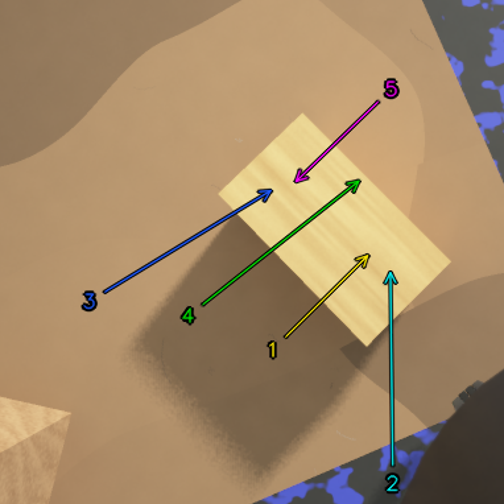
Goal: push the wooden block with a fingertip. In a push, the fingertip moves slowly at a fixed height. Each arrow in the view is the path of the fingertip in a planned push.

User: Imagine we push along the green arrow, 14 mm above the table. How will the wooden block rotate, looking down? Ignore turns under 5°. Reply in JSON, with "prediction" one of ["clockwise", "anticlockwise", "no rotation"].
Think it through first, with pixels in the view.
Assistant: The push goes from (202, 304) to (358, 181).
In the view, it goes mostly right.
The center of mass is at (335, 231).
The push's line passes above the center of mass.
Pushing right, above the center of mass, turns it clockwise.
Answer: {"prediction": "clockwise"}
